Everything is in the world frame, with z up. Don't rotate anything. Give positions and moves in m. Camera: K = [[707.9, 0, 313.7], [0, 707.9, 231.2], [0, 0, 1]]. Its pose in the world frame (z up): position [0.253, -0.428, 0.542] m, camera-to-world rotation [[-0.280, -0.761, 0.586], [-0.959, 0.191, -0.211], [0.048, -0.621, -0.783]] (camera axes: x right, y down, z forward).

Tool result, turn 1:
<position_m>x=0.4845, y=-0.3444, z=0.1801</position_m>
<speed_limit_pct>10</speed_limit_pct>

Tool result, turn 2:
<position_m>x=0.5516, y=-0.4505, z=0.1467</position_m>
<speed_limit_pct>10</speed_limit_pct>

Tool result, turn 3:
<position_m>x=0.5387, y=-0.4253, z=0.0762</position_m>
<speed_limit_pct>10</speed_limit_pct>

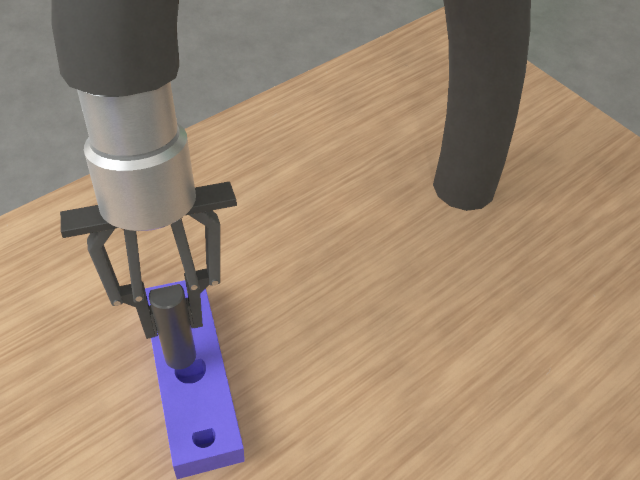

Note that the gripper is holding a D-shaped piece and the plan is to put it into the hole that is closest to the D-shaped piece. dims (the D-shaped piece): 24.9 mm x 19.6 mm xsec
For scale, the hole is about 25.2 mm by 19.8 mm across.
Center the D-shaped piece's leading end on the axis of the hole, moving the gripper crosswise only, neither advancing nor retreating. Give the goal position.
x=0.5310, y=-0.4307, z=0.0762

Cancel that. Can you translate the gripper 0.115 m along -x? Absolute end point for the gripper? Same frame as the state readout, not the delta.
x=0.4237, y=-0.4253, z=0.0762
